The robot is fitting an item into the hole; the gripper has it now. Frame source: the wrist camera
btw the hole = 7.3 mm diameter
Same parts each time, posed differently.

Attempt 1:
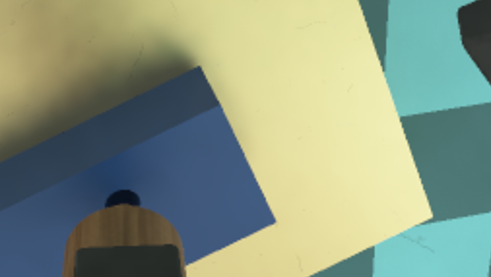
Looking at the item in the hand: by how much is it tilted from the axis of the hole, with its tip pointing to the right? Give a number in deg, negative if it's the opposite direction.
+6
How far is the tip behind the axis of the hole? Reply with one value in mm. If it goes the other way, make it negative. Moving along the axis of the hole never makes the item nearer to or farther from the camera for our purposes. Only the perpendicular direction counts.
0

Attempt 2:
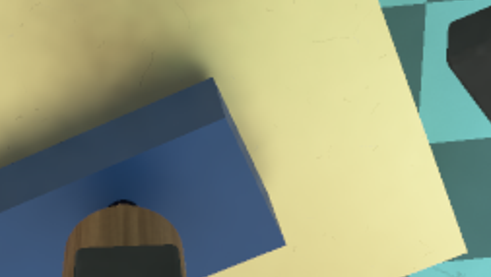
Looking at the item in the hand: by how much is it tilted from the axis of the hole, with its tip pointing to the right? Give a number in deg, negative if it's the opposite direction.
0
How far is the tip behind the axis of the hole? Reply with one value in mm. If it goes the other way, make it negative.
0

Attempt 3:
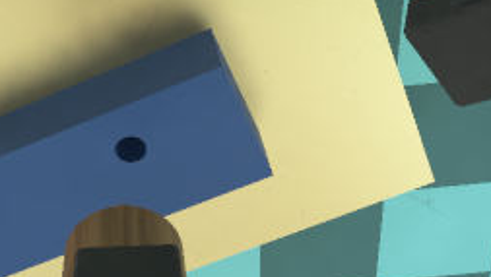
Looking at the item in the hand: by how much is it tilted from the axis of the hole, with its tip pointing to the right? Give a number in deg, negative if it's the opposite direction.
0
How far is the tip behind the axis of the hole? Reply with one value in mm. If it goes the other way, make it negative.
0

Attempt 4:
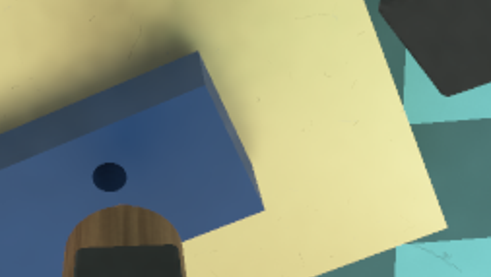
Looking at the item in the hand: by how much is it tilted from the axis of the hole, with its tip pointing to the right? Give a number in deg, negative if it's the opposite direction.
-2
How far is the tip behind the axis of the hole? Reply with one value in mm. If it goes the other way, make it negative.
+2

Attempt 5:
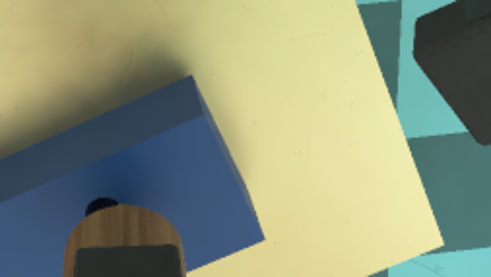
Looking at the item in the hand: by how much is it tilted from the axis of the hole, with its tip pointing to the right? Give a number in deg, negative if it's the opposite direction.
+1
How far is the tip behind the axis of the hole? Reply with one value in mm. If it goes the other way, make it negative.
0

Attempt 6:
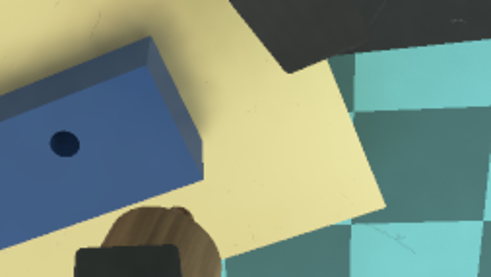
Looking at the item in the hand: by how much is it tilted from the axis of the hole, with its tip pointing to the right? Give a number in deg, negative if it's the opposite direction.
+14
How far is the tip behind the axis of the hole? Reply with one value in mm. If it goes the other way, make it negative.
-7

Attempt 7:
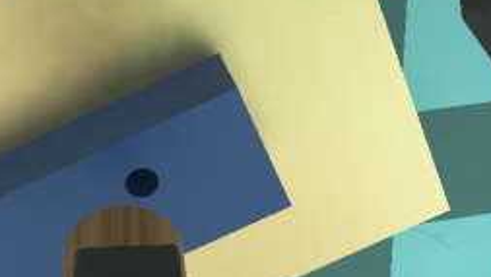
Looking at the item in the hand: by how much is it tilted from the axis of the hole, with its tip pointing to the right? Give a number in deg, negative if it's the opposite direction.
+4
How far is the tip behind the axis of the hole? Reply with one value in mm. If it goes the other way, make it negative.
0

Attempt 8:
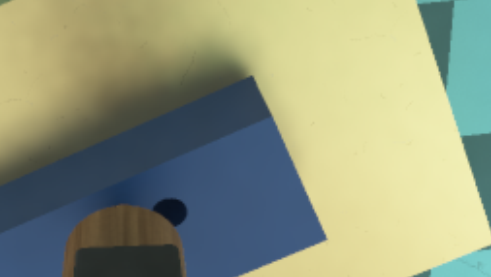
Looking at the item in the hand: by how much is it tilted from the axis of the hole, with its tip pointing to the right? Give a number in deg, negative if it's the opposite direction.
+1
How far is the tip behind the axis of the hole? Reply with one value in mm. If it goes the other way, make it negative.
-2
